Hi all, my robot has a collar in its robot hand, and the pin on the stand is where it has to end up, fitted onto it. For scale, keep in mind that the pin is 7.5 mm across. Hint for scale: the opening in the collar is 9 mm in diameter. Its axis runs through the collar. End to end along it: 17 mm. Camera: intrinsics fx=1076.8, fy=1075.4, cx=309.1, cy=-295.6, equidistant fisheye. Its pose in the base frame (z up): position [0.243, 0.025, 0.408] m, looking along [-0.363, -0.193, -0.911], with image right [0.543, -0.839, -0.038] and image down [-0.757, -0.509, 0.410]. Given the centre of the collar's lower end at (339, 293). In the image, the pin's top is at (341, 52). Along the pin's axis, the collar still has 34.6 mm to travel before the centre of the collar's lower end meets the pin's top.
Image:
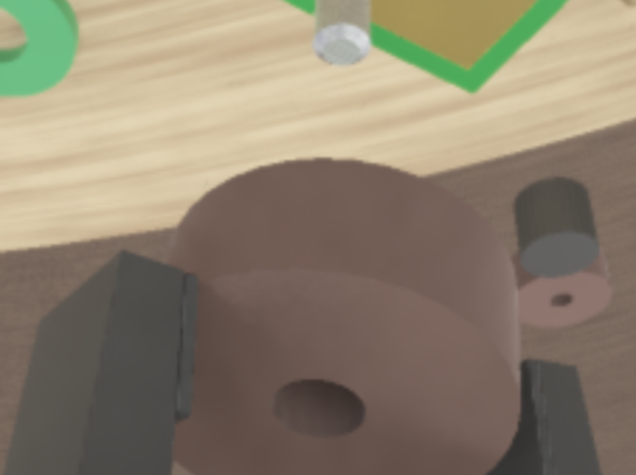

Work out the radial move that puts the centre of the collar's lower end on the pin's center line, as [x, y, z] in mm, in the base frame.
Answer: [3.7, 2.9, 0.0]
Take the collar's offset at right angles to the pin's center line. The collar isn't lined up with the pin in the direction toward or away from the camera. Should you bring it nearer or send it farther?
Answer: Nearer
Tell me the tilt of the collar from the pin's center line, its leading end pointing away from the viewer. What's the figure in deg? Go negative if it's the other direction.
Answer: 12
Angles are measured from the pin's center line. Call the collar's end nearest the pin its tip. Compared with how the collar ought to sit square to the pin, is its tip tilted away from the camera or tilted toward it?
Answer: Away from the camera
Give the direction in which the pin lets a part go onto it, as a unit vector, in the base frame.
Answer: [0.00, 0.00, -1.00]
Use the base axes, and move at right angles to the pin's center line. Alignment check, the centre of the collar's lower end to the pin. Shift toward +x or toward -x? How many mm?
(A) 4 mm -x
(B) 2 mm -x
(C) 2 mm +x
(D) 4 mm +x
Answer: D
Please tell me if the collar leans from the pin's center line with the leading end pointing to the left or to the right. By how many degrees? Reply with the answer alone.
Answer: 6° right
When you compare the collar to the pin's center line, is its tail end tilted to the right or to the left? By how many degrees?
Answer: 6° left
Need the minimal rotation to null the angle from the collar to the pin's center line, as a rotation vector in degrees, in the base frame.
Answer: [11, -7, 0]
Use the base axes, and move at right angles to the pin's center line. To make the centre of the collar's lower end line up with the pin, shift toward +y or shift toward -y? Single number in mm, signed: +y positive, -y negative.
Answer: 3
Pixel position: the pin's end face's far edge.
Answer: (341, 65)
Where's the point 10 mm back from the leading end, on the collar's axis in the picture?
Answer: (328, 357)
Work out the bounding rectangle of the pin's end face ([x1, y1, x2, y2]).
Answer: [322, 38, 360, 65]
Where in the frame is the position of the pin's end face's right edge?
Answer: (360, 52)
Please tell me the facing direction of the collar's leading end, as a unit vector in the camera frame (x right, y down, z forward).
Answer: [0.13, -0.20, 0.97]
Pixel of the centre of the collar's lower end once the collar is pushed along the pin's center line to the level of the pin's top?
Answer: (344, 78)
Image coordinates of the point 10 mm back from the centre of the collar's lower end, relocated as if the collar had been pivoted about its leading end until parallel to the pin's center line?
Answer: (337, 370)
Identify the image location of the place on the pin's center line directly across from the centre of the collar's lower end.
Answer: (336, 269)
